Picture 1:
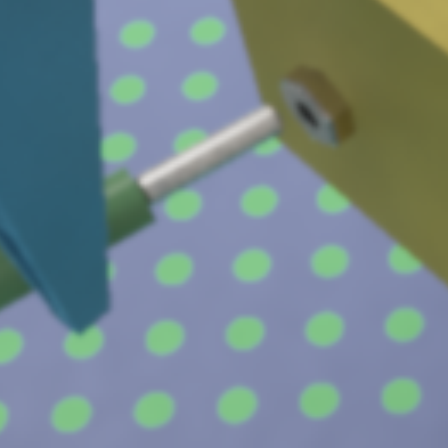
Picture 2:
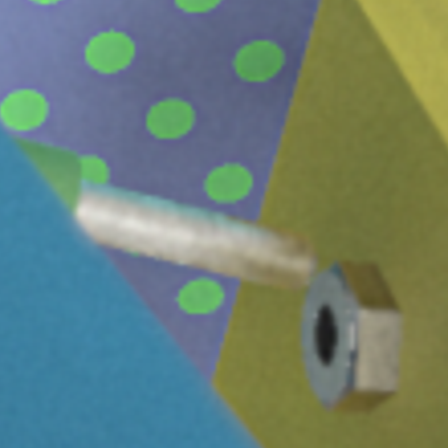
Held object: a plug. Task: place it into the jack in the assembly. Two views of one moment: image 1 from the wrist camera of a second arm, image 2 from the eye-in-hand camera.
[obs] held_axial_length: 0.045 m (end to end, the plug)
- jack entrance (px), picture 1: (307, 114)
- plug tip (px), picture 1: (278, 116)
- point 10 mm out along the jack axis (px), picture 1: (239, 165)
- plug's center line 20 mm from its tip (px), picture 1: (124, 203)
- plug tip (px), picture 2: (306, 264)
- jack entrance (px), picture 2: (326, 335)
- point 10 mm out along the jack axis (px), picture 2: (183, 324)
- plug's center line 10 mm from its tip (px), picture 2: (170, 231)
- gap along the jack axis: 2 mm
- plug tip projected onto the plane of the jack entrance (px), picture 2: (329, 266)
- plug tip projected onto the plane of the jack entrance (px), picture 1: (288, 108)
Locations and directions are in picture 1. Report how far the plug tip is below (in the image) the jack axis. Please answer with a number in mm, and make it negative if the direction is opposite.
-2
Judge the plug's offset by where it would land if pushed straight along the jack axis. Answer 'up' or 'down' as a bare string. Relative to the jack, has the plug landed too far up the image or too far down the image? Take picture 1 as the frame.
up
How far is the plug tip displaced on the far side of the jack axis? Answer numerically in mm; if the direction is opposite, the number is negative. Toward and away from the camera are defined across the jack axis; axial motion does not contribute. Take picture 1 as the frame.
+4
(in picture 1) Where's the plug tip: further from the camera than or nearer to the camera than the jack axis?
further
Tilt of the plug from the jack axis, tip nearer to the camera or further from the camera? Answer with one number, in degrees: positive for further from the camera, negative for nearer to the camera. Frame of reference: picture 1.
-7
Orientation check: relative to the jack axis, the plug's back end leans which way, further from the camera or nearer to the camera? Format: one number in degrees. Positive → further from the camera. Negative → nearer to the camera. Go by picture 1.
+7
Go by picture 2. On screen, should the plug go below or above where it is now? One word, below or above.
below
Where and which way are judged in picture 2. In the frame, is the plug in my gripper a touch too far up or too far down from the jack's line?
up
